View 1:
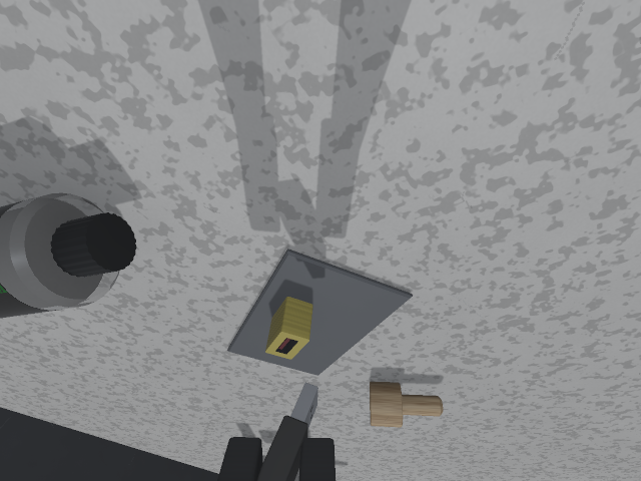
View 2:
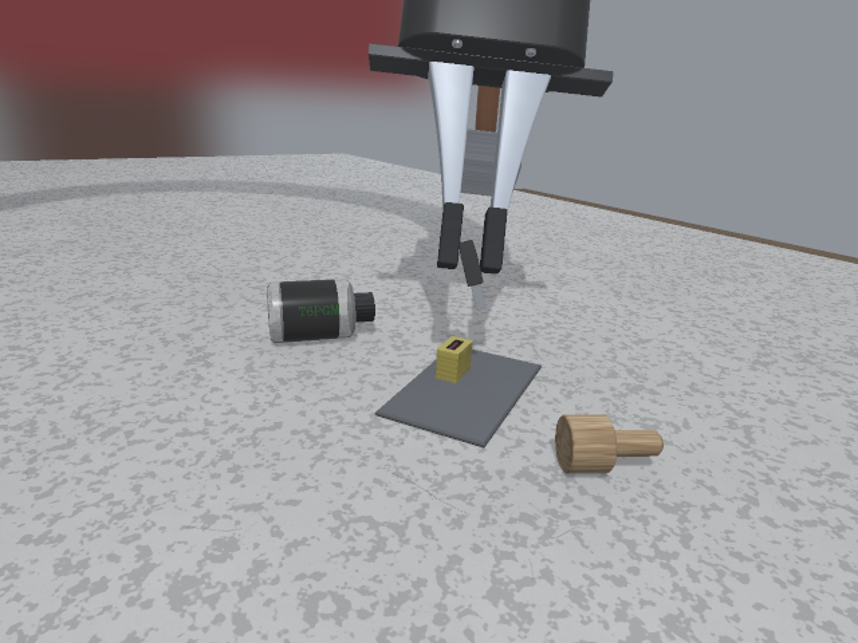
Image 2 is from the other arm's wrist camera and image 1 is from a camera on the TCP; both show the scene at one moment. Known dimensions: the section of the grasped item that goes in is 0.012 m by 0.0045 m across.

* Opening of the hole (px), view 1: [286, 346]
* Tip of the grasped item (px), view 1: [311, 394]
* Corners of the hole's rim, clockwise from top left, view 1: [286, 337], [298, 341], [286, 354], [275, 351]
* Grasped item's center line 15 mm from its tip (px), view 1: [292, 439]
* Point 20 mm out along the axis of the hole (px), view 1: [278, 401]
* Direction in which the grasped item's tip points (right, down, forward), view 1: [0.35, -0.56, 0.75]
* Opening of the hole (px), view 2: [455, 344]
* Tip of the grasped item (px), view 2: [480, 306]
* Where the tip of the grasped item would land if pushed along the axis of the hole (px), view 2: [477, 342]
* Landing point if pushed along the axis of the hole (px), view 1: [316, 342]
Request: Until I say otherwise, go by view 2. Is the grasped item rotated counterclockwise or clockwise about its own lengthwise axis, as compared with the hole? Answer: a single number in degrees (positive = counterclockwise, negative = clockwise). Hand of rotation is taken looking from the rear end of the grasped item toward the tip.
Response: 25
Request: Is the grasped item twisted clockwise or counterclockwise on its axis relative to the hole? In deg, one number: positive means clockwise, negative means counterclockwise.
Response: -25
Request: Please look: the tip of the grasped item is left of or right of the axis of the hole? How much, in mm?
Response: 10.7 mm right
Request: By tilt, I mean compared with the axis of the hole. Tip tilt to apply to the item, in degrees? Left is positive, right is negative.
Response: +17°
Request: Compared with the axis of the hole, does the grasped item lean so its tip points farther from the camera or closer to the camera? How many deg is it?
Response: 7° closer
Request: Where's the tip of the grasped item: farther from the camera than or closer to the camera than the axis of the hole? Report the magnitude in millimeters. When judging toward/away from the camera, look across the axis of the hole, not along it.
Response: 5.3 mm farther
